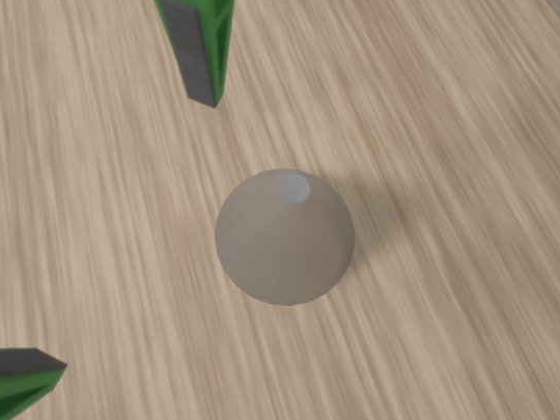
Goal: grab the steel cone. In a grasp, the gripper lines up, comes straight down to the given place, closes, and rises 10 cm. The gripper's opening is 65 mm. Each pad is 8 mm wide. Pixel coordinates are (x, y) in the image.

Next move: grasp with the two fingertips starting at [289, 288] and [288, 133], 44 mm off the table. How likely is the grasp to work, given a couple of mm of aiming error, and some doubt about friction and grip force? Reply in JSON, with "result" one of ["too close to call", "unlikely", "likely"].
{"result": "too close to call"}
